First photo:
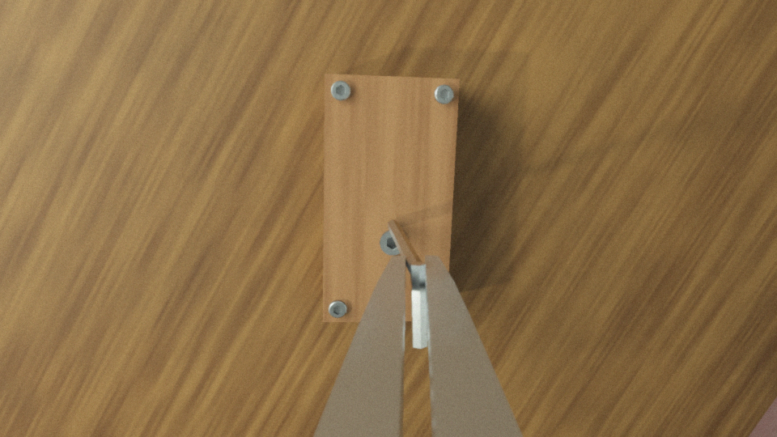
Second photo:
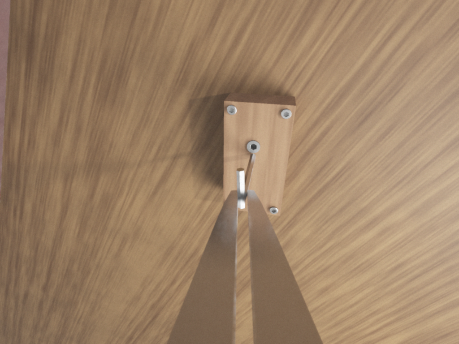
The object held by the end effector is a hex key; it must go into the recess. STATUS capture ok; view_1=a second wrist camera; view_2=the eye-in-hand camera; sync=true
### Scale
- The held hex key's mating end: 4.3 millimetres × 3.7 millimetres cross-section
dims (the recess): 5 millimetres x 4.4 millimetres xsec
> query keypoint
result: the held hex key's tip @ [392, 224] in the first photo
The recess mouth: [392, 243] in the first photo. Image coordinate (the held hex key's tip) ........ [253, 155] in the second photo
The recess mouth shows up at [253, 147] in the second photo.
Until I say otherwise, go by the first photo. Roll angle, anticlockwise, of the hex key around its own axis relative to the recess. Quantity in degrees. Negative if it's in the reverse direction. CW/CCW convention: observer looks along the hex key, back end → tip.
4

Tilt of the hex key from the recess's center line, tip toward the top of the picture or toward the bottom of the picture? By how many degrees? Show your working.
Tip at [392, 224]
50 mm back along its center line: [413, 262]
If it were straight, that would be at [413, 262]
The difference has a component of 0.0 px toward the bottom of the picture
At about 3.54 px/mm, that's 0.0 / 3.54 = 0.0 mm
Its back end leans asin(0.0 / 50) = 0° that way
Answer: 0°

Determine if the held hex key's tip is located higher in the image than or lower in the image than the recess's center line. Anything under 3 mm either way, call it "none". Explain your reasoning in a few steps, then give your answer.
Tip at [392, 224], recess at [392, 243]
Gap along the axis ≈ 0.1 mm
Pushed straight in, it lands at [392, 224]
Its miss has a component of 18.4 px toward the top of the picture
Scale that way ≈ 2.67 px/mm
Offset = 18.4 / 2.67 = 6.9 mm
Answer: higher

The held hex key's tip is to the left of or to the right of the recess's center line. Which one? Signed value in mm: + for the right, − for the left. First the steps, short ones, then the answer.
Tip at [392, 224], recess at [392, 243]
Gap along the axis ≈ 0.1 mm
Pushed straight in, it lands at [392, 224]
Its miss has a component of 0.2 px to the left
Scale that way ≈ 2.72 px/mm
Offset = 0.2 / 2.72 = 0.1 mm
Answer: -0.1
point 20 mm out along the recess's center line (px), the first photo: [399, 257]
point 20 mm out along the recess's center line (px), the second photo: [250, 159]
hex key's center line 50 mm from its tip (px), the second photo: [243, 194]
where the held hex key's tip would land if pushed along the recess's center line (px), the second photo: [253, 155]
